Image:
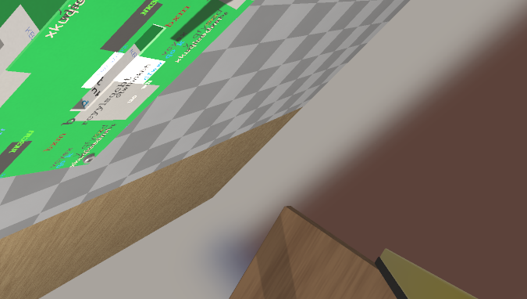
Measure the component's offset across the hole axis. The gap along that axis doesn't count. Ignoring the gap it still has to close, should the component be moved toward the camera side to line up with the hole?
No
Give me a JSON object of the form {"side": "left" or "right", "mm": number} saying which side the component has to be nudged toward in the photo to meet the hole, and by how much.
{"side": "right", "mm": 3}
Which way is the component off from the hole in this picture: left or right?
left
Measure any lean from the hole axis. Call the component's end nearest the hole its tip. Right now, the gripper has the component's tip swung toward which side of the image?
Left
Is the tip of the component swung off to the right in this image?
No.
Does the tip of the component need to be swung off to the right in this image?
Yes.
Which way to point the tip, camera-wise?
Toward the camera.
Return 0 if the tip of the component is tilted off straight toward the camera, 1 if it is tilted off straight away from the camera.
1
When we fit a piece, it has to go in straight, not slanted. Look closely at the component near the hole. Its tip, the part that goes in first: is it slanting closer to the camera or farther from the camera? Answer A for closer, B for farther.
B
